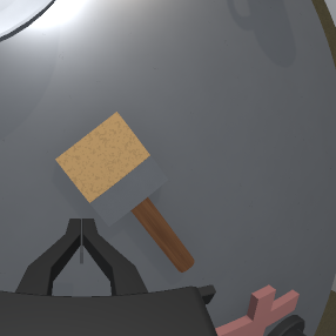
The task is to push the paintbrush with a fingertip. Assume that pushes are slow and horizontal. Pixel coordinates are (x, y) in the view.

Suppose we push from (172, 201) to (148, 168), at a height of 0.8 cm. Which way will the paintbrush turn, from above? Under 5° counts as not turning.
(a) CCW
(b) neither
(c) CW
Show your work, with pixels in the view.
In the view, it goes mostly up.
The center of mass is at (130, 193).
The push's line passes right of the center of mass.
Pushing up, right of the center of mass, turns it counterclockwise.
Answer: a
